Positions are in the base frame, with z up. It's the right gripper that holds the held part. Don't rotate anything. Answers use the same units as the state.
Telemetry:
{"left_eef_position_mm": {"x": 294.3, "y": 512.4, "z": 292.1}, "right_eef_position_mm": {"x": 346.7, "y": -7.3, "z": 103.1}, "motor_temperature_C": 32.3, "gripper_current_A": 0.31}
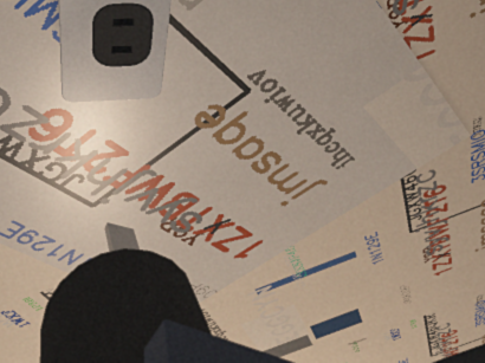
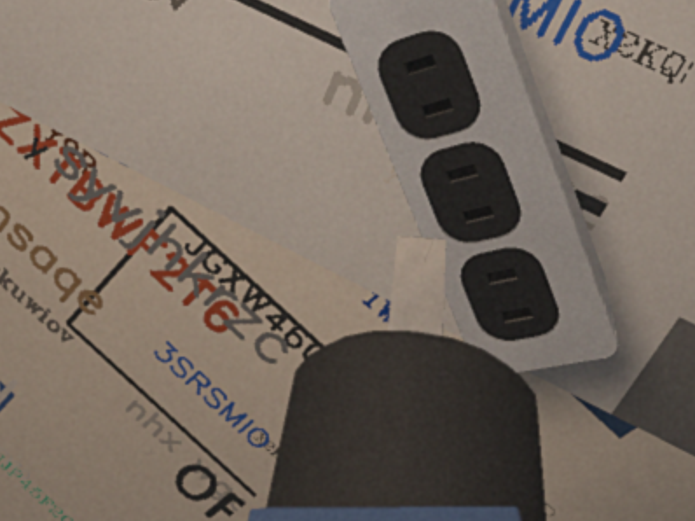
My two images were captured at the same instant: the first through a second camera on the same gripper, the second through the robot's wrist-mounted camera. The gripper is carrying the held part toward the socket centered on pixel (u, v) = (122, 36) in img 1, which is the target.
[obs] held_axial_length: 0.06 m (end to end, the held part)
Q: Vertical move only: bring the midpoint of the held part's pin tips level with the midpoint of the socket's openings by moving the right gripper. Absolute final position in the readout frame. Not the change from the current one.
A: {"x": 346.7, "y": -7.3, "z": 16.7}
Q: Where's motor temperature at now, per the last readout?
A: 32.3 C
